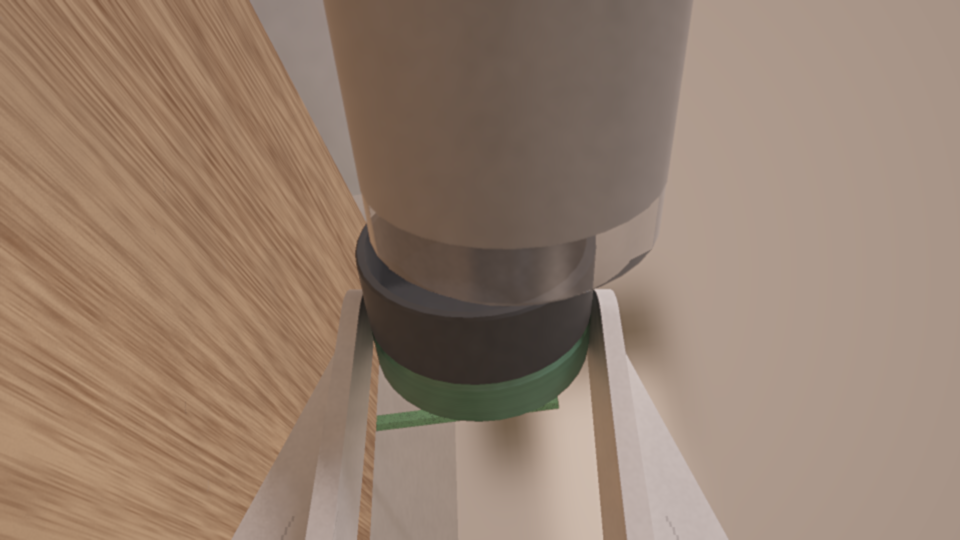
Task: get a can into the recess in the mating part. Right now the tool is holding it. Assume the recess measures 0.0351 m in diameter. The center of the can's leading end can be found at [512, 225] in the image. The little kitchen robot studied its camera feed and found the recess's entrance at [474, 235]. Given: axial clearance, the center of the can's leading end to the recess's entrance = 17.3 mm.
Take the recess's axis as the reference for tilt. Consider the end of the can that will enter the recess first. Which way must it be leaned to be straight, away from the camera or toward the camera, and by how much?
Away from the camera, 2°
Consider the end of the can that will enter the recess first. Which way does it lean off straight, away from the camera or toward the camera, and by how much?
Toward the camera, 2°
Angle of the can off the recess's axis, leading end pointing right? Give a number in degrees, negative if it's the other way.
0
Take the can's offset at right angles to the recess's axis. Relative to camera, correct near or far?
Far
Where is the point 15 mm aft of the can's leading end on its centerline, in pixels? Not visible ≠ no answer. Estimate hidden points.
[509, 98]
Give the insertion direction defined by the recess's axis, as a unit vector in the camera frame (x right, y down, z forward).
[0.06, 0.77, 0.63]
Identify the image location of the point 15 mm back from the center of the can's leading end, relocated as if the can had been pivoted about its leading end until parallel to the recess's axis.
[509, 101]
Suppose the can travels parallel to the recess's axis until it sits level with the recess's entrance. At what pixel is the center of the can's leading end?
[515, 333]
